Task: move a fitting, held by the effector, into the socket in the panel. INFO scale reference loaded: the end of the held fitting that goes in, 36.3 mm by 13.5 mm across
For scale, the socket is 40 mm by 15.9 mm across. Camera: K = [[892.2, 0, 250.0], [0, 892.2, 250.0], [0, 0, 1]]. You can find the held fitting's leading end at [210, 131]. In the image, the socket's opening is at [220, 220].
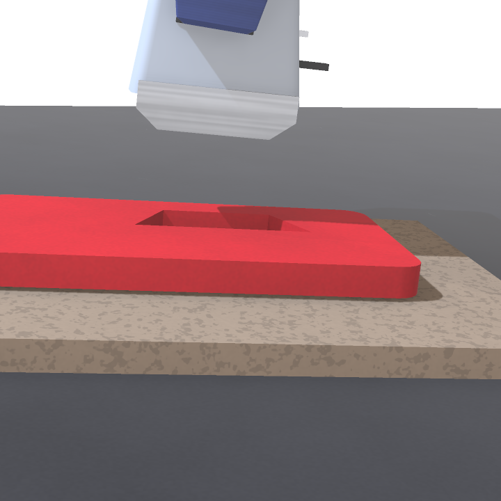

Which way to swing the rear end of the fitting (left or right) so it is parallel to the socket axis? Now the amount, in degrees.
2 degrees left
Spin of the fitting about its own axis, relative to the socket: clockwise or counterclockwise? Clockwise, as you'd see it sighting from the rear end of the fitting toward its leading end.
counterclockwise
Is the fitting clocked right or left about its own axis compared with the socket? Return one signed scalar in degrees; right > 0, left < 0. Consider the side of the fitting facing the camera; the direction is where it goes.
3
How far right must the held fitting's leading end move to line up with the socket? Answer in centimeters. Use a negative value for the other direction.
0.37
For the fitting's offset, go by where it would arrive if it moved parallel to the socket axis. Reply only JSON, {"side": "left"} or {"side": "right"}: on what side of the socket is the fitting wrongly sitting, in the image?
{"side": "left"}
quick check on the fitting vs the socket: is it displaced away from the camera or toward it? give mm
away from the camera, 3.9 mm
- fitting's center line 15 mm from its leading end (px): [217, 66]
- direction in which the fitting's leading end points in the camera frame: [-0.12, 0.96, 0.25]
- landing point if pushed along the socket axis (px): [204, 215]
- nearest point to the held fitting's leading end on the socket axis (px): [226, 135]
